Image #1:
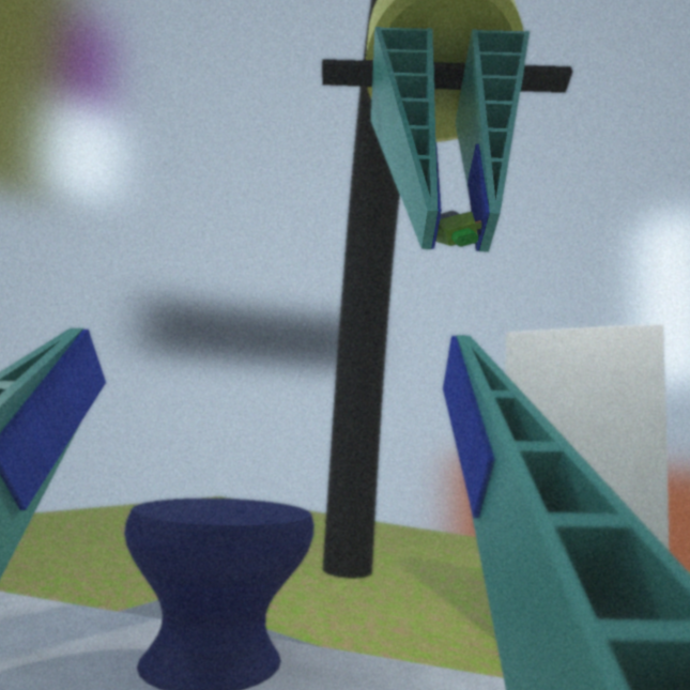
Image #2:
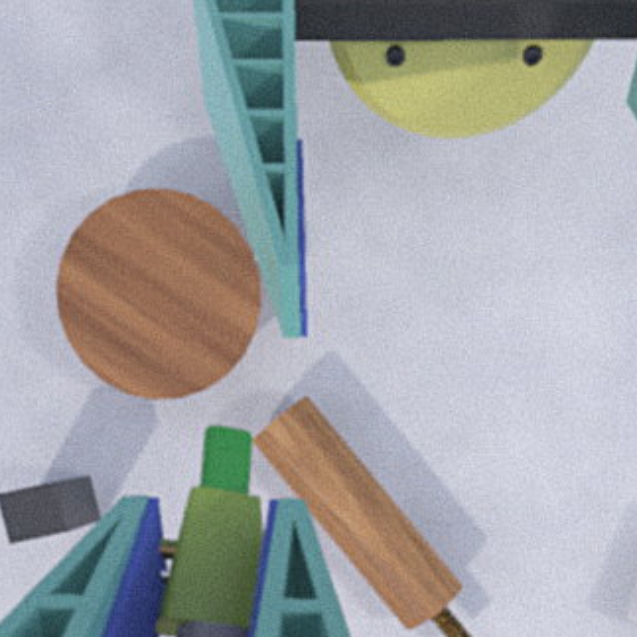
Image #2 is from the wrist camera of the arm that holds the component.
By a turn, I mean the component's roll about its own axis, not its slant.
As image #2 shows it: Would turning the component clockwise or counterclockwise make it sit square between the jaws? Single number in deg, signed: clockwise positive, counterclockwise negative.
-18
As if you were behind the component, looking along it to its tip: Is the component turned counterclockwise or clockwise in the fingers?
clockwise
